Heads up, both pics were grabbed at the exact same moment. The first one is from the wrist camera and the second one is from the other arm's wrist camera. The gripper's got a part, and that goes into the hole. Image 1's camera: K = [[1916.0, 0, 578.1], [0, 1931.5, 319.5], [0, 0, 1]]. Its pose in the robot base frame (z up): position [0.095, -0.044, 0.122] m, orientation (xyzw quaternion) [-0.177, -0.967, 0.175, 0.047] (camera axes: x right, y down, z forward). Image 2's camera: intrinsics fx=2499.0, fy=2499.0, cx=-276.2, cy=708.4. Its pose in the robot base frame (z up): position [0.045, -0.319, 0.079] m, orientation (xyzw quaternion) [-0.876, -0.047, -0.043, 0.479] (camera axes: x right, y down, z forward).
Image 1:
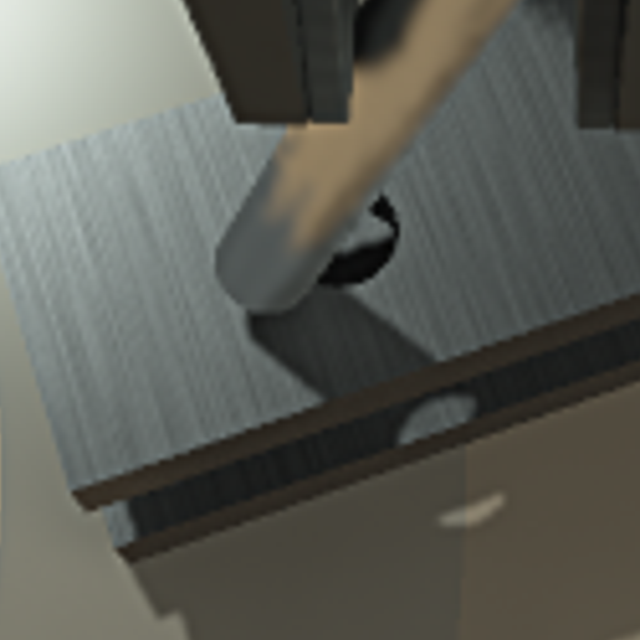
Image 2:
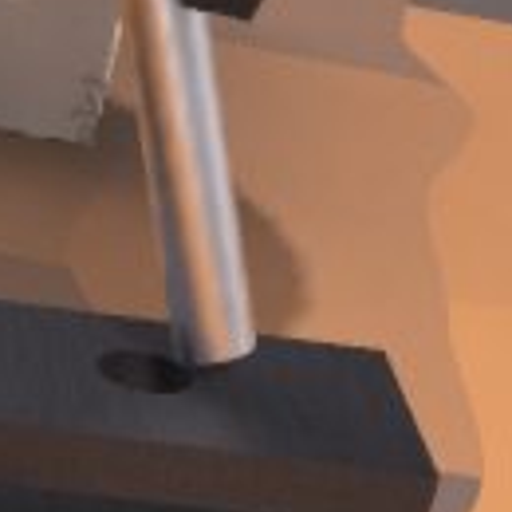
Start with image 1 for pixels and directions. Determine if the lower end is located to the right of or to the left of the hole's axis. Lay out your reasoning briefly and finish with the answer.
Lower end at (263, 266), hole at (339, 232)
Gap along the axis ≈ 2.5 mm
Pushed straight in, it lands at (267, 278)
Its miss has a component of 81.7 px to the left
Scale that way ≈ 13.07 px/mm
Offset = 81.7 / 13.07 = 6.3 mm
So: Left
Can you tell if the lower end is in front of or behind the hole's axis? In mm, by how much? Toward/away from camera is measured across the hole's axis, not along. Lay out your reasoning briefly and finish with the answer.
Image 1: lower end at (263, 266), hole at (339, 232)
Image 2: lower end at (216, 348), hole at (144, 371)
Let g be the gap along the axis, d the offset away from image 1's camera, and s the offset to the right in image 1
s ≈ -6.2 mm
In image 1 it looks -1.3 mm out along the axis: 0.41 g + 0.91 d + 0.05 s = -1.3
In image 2 it looks 3.4 mm out along the axis: 0.92 g - 0.39 d - 0.05 s = 3.4
Solving: g = 2.4 mm, d = -2.2 mm
So: 2.2 mm in front
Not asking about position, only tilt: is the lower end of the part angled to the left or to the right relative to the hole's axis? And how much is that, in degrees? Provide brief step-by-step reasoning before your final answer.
Lower end at (263, 266)
30 mm back along its center line: (384, 85)
If it were straight, that would be at (202, 77)
The difference has a component of 173.9 px to the right
At about 16.34 px/mm, that's 173.9 / 16.34 = 10.6 mm
Its top leans asin(10.6 / 30) = 21° that way, so its lower end points to the left
So: 21° left
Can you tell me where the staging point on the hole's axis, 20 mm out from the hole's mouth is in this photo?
(314, 114)
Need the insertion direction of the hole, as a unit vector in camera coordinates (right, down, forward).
[-0.03, 0.36, 0.93]
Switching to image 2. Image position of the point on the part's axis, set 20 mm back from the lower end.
(183, 140)
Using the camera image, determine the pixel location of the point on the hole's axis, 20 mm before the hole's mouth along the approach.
(192, 168)
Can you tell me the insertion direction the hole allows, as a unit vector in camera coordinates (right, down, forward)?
[-0.12, 0.83, 0.54]
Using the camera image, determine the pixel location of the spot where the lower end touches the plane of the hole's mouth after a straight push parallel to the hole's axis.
(210, 372)
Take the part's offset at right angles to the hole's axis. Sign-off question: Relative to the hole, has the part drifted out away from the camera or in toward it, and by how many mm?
Out away from the camera, 3.0 mm
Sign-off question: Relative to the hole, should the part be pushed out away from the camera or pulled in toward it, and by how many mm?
In toward the camera, 3.0 mm
